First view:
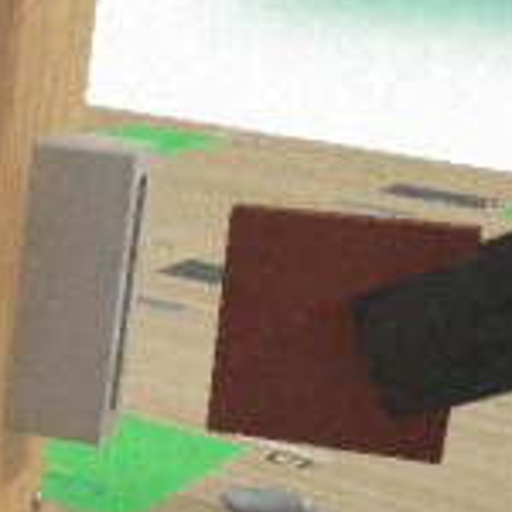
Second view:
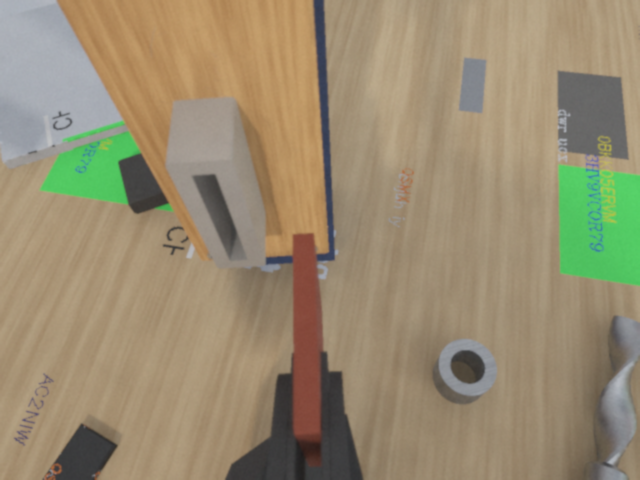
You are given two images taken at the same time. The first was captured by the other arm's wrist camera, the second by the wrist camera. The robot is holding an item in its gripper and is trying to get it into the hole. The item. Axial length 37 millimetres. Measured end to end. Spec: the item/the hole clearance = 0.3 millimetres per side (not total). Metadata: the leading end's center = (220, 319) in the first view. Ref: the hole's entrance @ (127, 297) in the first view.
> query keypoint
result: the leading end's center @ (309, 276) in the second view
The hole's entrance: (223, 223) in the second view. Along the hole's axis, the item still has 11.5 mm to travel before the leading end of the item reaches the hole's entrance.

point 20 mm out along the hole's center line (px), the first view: (258, 318)
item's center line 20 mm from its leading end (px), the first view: (346, 334)
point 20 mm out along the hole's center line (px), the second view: (219, 306)
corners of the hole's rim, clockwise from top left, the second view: (191, 175), (215, 173), (247, 259), (229, 260)
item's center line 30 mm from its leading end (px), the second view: (312, 414)
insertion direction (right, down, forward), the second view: [-0.04, -0.88, 0.48]
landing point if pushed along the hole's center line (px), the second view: (307, 231)
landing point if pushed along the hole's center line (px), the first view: (150, 308)
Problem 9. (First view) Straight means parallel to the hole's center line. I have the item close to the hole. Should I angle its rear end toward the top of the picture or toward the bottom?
Bottom
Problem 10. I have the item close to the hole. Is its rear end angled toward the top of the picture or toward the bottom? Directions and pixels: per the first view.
Top
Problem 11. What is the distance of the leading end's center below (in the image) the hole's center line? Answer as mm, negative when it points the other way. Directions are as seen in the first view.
1.1
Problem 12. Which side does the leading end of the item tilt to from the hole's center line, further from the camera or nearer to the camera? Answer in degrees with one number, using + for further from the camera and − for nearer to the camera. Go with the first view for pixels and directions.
1
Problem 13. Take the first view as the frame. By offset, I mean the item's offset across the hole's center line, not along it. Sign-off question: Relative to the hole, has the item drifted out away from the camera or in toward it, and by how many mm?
Out away from the camera, 19.5 mm
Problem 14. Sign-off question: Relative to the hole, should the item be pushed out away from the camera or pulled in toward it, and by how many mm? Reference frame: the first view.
In toward the camera, 19.5 mm
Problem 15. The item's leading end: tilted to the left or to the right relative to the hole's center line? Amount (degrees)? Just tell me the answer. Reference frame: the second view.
right, 1 degree
